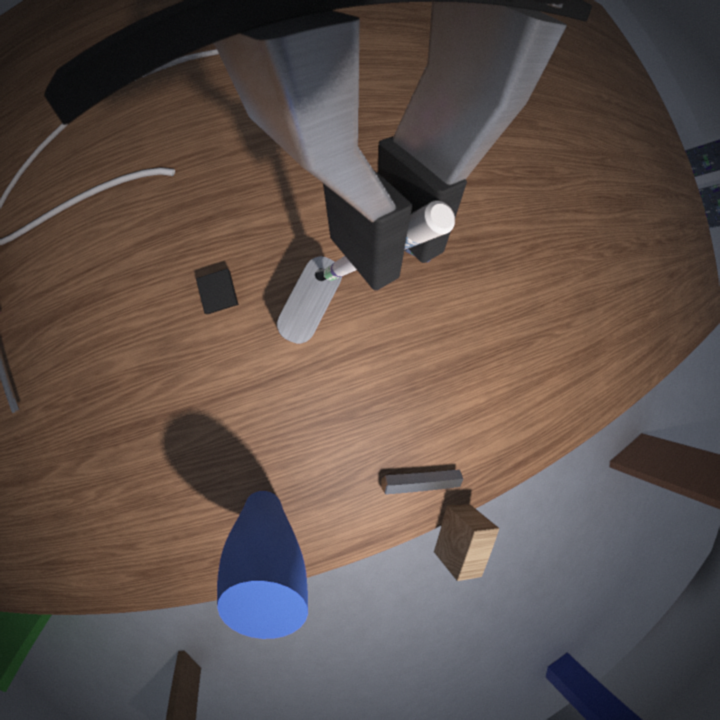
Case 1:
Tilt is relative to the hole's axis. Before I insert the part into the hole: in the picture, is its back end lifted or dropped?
Dropped

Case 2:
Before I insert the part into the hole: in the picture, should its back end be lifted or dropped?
Lifted

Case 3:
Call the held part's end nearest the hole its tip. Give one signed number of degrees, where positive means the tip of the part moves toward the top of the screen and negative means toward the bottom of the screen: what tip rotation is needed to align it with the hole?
-4

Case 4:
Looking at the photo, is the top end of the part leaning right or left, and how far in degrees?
Right, 3°

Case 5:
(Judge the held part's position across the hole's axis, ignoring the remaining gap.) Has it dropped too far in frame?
Yes

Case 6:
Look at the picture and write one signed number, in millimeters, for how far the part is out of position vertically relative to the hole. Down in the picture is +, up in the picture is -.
+2 mm

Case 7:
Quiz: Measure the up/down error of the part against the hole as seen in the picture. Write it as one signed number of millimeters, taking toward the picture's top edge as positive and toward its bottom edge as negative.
-2 mm

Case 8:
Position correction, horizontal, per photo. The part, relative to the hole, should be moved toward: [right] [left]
Left

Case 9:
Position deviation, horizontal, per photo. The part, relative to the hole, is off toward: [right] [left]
Right
